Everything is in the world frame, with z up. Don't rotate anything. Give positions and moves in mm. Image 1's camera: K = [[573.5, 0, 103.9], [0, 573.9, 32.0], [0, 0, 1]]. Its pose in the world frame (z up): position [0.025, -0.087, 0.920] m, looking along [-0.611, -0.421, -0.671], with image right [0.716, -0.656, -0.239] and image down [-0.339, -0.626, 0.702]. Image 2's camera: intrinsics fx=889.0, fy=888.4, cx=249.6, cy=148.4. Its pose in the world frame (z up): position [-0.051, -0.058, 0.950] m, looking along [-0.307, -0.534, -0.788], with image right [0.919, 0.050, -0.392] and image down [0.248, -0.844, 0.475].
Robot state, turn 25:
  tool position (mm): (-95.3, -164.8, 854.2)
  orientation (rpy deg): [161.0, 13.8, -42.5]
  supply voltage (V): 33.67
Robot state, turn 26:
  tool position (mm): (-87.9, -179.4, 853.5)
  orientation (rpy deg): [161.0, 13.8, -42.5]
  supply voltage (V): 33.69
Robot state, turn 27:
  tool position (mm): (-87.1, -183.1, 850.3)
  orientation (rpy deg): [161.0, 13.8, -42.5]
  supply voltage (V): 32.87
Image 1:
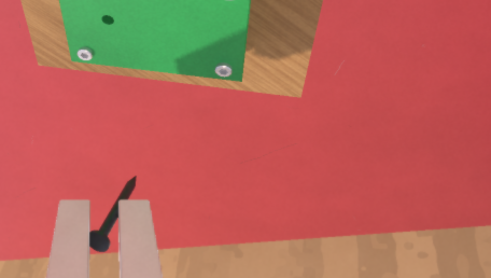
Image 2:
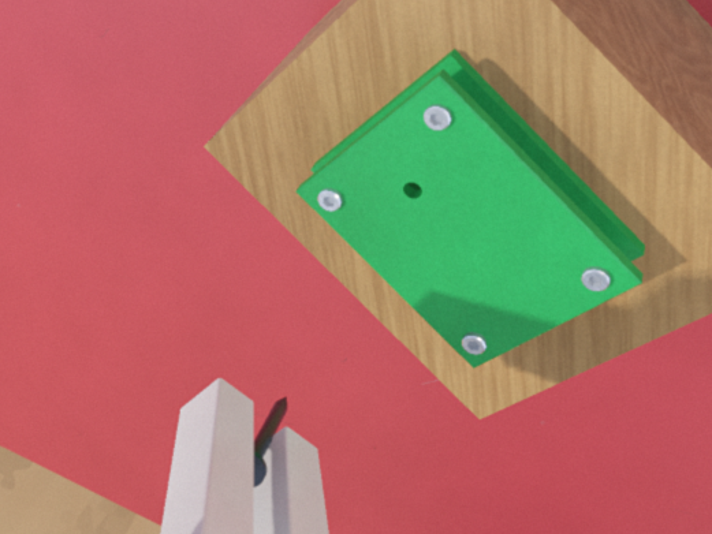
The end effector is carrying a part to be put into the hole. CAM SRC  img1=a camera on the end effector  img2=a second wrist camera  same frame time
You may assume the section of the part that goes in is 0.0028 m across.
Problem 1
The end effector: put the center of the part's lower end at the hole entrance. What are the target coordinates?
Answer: (-74.2, -146.7, 823.7)
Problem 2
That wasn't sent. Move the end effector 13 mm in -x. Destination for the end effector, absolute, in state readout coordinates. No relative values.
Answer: (-100.1, -183.1, 850.3)
